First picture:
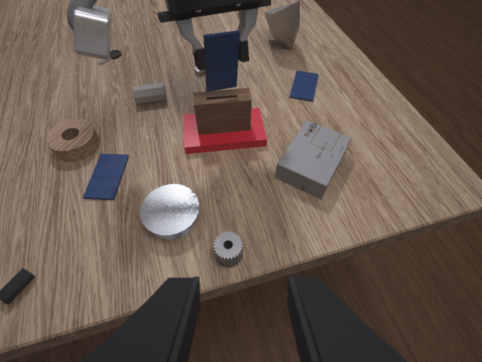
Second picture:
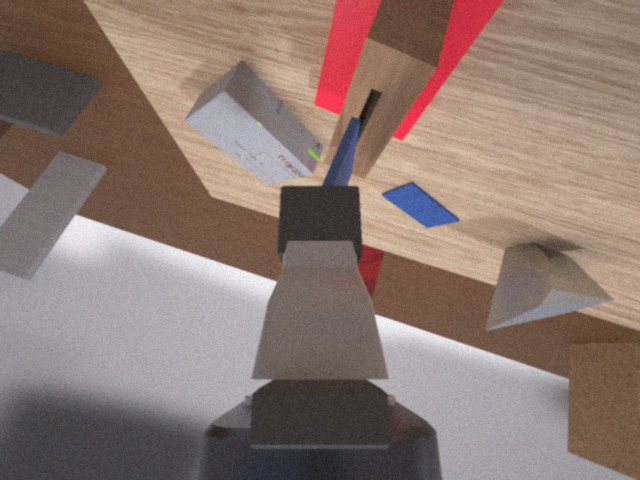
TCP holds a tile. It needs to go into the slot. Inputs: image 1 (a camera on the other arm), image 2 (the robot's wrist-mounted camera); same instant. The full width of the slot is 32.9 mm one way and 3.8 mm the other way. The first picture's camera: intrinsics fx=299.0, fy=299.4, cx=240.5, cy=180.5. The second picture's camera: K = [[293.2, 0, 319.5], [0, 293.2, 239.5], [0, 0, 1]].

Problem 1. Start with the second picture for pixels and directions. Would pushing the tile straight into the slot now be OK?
No. Swing the tile's tail end 2.9° right and 2.8° towards the camera, pivoting on its tip. Twist it 10.7° clockwise, as seen from its tail end. Then push it straight in.
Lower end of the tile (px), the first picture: (221,88)
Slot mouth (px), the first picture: (222,97)
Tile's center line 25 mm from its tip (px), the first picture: (221,67)
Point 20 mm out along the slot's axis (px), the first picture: (221,81)
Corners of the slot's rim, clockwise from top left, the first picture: (206,97), (237,95), (237,97), (206,99)
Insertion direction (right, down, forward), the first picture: [0.00, 0.58, 0.82]
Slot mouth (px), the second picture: (360,125)
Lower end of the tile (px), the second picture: (351,150)
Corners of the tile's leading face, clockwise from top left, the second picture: (351,115), (360,118), (351,175), (344,173)
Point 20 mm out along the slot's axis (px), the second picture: (345,169)
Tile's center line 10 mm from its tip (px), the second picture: (341,173)
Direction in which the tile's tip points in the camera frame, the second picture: [0.36, -0.88, 0.29]
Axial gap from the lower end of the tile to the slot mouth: 11 mm
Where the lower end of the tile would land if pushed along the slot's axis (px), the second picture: (360,125)
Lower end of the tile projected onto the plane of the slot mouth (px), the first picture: (222,97)
